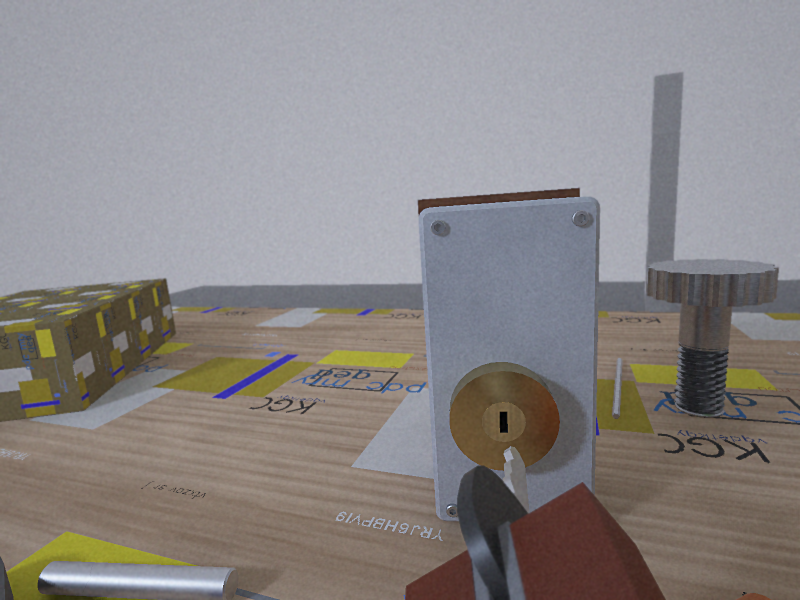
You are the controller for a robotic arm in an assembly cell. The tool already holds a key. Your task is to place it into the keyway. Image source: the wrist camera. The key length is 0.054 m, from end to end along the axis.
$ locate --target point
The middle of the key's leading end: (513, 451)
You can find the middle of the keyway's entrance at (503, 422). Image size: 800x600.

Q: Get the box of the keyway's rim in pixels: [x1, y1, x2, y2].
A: [499, 411, 507, 432]
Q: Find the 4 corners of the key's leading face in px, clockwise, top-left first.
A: (508, 450), (514, 446), (519, 452), (512, 456)
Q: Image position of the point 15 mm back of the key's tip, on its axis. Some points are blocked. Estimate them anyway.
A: (514, 480)
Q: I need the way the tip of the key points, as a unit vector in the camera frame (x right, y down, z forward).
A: [0.23, -0.08, 0.97]
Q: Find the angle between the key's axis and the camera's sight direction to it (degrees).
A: 22.7°
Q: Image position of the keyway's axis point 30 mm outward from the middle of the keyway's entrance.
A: (516, 487)
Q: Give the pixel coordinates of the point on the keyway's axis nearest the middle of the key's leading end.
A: (509, 450)
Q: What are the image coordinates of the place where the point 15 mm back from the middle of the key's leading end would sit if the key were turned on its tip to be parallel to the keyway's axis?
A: (521, 489)
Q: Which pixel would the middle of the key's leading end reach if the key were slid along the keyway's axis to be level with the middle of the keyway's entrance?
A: (507, 423)
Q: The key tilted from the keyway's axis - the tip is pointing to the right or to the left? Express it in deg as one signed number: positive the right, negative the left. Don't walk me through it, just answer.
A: 4.0
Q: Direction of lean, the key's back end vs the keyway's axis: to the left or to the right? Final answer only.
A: Left
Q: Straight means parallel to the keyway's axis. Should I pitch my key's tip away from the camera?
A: No.
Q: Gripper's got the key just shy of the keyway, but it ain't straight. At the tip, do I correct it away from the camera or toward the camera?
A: Toward
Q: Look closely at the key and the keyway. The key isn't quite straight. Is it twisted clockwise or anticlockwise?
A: anticlockwise
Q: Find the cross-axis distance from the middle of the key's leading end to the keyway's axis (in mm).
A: 1.1 mm
